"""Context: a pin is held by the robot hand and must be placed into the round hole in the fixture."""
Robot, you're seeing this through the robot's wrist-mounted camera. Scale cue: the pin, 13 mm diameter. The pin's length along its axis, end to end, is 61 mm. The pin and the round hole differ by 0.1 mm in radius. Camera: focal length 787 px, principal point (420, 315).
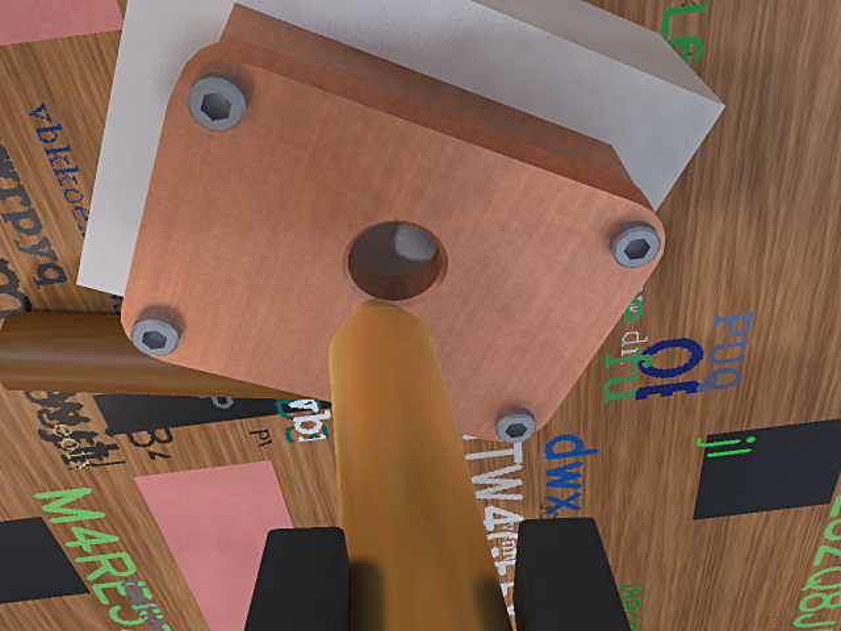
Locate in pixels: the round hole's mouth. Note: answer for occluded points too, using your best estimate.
(395, 266)
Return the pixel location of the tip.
(375, 318)
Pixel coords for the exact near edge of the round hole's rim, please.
(393, 225)
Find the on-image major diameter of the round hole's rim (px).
95 px
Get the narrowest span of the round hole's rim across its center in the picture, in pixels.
78 px
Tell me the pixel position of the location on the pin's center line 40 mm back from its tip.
(418, 565)
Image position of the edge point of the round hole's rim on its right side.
(442, 263)
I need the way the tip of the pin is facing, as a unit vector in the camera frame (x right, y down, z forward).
[-0.14, -0.54, 0.83]
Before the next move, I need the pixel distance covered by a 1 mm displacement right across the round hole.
7.1
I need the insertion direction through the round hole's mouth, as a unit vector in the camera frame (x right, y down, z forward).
[-0.06, -0.61, 0.79]
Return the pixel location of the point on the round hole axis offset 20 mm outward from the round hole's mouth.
(401, 359)
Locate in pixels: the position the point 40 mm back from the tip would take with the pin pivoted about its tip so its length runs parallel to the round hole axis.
(384, 592)
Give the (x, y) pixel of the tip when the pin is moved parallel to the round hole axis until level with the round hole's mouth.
(374, 271)
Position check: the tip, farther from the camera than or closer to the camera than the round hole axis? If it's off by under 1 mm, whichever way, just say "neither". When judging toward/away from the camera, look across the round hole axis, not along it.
neither
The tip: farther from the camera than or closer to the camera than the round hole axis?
Farther
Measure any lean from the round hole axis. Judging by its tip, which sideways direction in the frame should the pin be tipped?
Right
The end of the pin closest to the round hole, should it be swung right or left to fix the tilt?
It should be swung right.
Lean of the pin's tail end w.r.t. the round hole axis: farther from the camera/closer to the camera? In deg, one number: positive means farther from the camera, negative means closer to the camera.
-4.7
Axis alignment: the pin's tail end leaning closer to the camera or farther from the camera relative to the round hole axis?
Closer
